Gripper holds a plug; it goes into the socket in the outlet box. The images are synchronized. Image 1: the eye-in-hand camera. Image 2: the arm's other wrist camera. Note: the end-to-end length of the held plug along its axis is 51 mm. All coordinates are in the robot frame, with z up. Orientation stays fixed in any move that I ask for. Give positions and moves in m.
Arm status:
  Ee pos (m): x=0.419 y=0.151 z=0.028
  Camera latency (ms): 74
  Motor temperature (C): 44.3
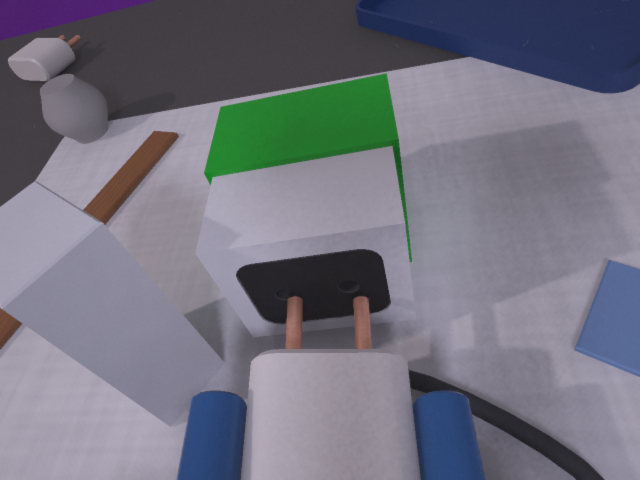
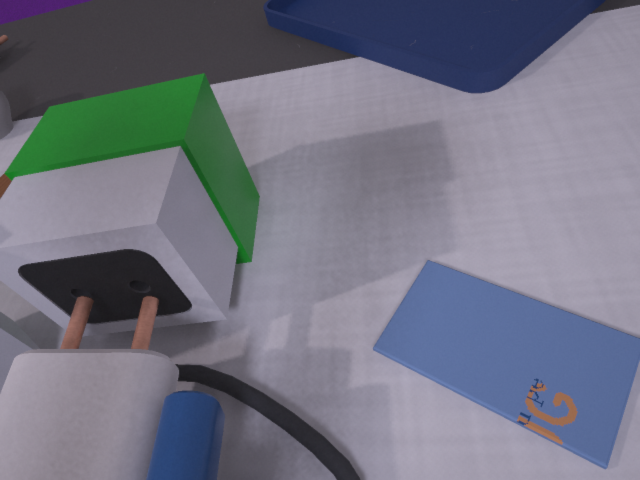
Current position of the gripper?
x=0.419 y=0.151 z=0.028
